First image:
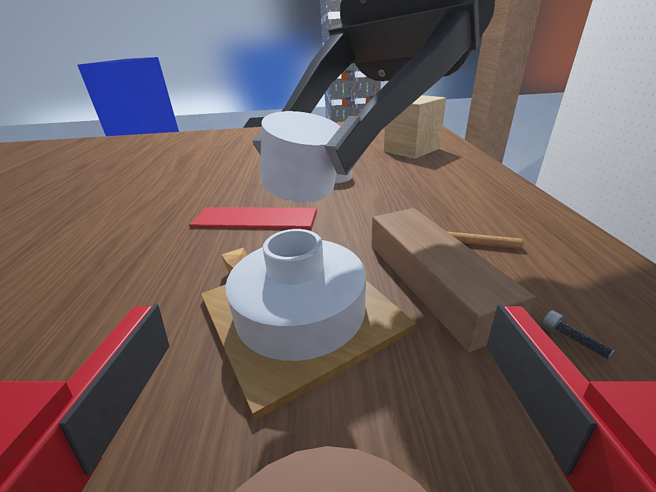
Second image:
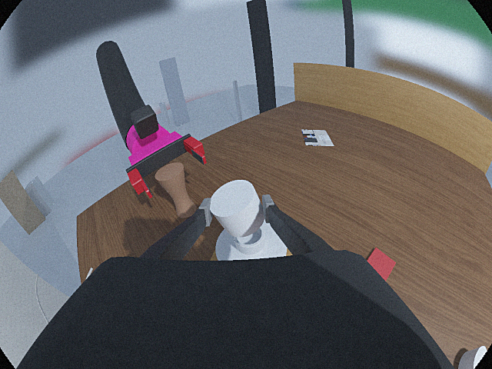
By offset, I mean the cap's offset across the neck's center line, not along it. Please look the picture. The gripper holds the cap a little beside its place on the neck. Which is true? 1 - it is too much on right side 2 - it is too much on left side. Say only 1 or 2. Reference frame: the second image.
2

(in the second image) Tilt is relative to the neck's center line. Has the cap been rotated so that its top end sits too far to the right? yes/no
no

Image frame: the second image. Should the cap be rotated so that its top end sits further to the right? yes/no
yes

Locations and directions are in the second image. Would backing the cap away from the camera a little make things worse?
No
